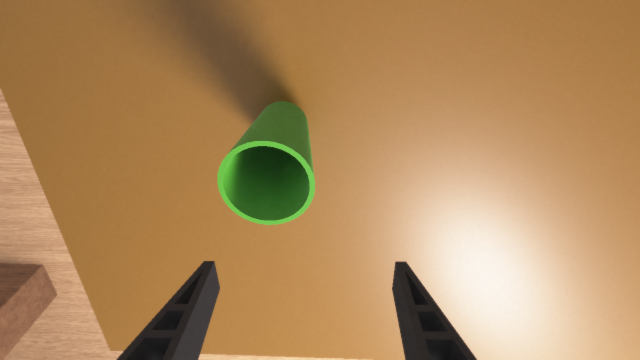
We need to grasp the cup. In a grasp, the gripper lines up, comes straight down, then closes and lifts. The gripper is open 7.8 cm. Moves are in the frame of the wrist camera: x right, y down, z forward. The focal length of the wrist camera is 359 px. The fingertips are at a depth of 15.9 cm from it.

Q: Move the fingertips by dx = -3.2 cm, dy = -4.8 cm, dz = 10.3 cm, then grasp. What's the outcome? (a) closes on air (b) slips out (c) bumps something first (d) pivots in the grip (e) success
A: e

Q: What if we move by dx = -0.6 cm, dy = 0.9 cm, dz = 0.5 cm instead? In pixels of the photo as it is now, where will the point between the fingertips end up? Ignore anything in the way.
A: (292, 291)

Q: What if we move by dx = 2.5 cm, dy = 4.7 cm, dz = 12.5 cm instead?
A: (343, 293)
